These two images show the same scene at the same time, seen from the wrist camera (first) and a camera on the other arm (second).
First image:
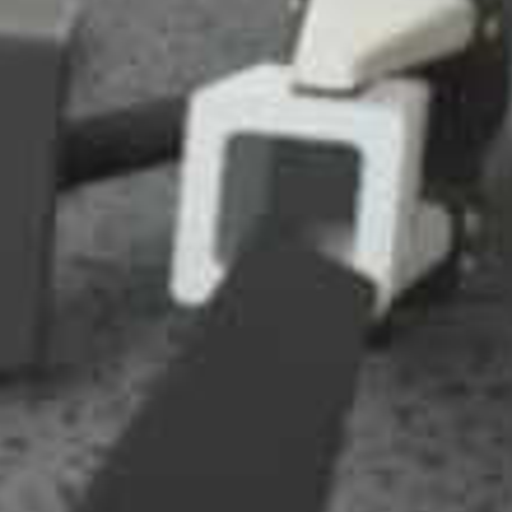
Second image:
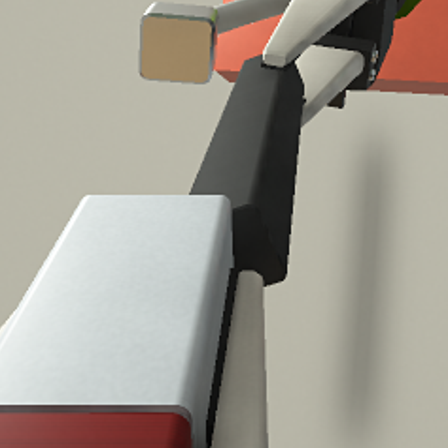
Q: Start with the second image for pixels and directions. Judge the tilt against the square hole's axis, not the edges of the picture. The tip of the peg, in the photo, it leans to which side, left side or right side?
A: left

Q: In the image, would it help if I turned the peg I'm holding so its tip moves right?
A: Yes

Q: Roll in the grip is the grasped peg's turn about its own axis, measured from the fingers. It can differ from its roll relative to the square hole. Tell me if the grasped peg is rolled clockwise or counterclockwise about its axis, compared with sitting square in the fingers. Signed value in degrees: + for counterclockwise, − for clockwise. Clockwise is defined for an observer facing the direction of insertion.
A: -25.8

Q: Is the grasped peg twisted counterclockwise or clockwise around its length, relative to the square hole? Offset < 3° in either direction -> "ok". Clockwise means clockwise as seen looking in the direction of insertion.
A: clockwise

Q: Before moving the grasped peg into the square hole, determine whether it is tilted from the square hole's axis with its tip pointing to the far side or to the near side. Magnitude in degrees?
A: near side, 1.1°

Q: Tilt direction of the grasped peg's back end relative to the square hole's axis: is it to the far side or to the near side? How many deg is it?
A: far side, 1.1°

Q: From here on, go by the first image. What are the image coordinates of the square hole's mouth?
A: [288, 206]

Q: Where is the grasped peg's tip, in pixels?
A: [289, 312]

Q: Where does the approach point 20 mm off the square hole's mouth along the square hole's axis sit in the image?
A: [258, 238]

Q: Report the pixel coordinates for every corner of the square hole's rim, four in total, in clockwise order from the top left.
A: [224, 127], [366, 142], [352, 284], [210, 269]

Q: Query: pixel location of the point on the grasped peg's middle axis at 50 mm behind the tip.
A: [213, 485]

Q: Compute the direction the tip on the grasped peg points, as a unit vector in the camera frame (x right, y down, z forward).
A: [-0.01, -0.08, 1.00]

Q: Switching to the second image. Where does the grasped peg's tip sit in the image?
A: [229, 255]

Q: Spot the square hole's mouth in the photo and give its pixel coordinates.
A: [159, 259]

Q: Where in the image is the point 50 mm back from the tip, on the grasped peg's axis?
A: [259, 134]

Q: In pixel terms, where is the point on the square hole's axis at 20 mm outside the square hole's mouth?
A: [180, 195]

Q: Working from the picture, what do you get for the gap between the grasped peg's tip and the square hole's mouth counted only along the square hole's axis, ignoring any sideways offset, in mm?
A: 3.3 mm

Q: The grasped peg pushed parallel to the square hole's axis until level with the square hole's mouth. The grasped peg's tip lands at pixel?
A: [227, 268]

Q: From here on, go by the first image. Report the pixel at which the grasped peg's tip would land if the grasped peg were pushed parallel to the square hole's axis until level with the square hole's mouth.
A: [293, 305]

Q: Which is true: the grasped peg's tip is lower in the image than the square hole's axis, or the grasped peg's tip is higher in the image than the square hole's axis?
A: lower

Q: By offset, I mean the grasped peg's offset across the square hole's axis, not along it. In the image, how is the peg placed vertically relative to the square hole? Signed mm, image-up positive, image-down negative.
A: -11.0 mm
